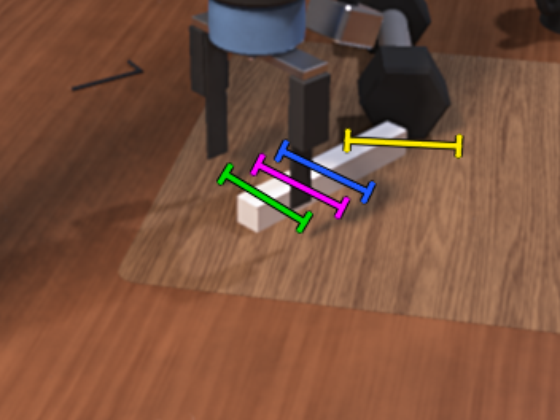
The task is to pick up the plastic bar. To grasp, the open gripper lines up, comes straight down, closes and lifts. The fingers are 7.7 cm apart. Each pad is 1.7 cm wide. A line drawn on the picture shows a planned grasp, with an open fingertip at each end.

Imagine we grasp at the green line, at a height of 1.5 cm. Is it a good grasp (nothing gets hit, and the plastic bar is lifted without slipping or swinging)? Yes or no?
Yes
